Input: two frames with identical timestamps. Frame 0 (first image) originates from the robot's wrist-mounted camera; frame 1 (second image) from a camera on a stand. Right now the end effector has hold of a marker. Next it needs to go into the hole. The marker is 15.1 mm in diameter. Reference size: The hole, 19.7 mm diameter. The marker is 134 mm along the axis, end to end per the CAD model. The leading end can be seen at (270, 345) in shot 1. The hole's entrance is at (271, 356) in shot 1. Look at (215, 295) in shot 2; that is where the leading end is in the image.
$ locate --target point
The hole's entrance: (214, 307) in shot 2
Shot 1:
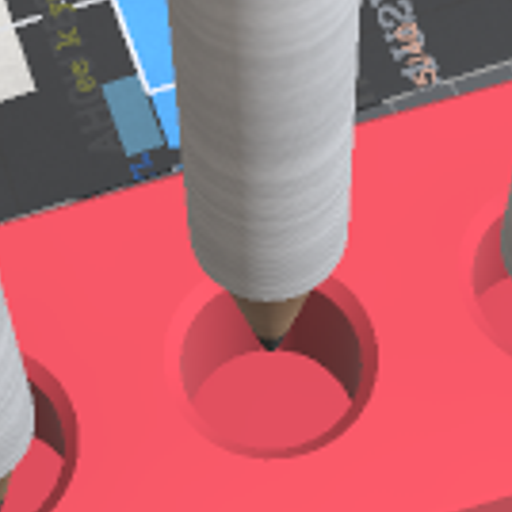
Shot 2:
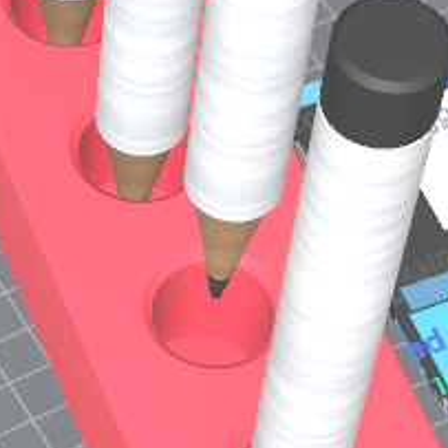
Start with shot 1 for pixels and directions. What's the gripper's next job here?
It's lined up and straight, so push it straight in.
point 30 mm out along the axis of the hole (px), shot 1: (270, 247)
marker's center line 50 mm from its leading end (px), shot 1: (266, 142)
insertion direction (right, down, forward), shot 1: [0.01, 0.41, 0.91]
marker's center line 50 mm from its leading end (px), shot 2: (246, 104)
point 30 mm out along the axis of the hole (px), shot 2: (231, 199)
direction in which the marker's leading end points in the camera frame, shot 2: [0.00, 0.48, 0.88]
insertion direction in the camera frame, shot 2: [0.00, 0.47, 0.88]
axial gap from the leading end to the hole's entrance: 3.4 mm
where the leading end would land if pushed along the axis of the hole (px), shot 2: (214, 307)
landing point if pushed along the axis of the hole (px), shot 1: (270, 357)
